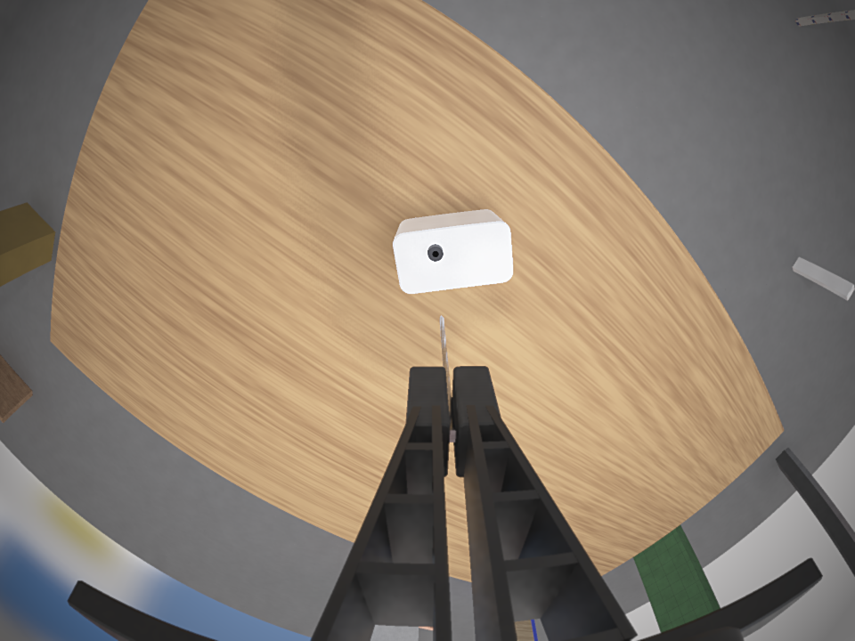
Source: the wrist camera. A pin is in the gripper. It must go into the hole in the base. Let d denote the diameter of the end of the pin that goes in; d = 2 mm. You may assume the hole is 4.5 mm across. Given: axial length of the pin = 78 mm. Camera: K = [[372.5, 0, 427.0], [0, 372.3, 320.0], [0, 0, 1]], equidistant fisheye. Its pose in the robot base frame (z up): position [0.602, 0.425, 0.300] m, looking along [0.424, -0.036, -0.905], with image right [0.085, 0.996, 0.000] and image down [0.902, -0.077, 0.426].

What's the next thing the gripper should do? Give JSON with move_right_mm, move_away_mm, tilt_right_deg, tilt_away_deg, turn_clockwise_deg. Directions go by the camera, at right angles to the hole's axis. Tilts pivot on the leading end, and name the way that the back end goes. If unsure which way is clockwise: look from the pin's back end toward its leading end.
{"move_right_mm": -0.4, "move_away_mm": -4.9, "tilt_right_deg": 0, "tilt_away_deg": 1, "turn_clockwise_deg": 0}
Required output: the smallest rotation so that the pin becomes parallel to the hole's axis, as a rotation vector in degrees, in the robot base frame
[0, 1, 0]
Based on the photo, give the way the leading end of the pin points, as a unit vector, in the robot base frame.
[0.01, 0.00, -1.00]
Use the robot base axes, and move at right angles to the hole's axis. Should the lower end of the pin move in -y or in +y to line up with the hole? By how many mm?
-y, 0.4 mm
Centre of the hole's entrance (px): (435, 254)
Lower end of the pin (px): (441, 315)
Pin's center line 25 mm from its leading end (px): (443, 342)
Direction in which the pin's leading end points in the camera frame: [0.00, -0.42, 0.91]
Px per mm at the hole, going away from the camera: 1.5
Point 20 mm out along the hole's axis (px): (436, 262)
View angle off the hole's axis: 15 deg
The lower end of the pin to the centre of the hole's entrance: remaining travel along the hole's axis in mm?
Can't tell exactly from this far: probably 74 to 99 mm. A closer look would settle it.
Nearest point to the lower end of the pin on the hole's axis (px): (439, 305)
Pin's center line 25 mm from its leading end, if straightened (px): (443, 343)
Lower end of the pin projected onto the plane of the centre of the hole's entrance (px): (436, 261)
